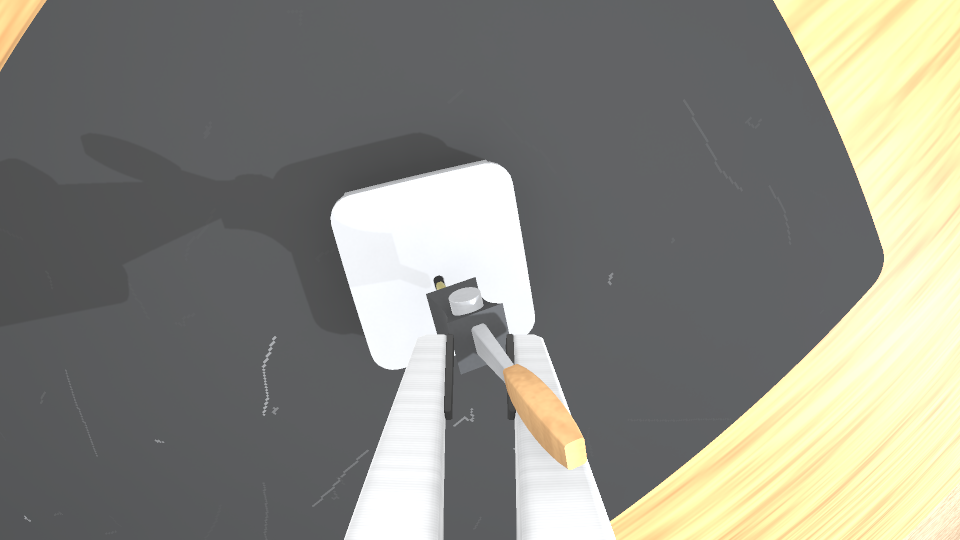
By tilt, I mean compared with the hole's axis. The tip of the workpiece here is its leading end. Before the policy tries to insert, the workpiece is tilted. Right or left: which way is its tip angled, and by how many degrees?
Left, 10 degrees
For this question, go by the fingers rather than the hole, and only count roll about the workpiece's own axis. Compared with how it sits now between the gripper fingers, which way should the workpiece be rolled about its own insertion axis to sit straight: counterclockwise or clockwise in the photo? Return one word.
clockwise
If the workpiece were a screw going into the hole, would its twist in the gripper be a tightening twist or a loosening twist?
It would be a loosening twist of 13 degrees.
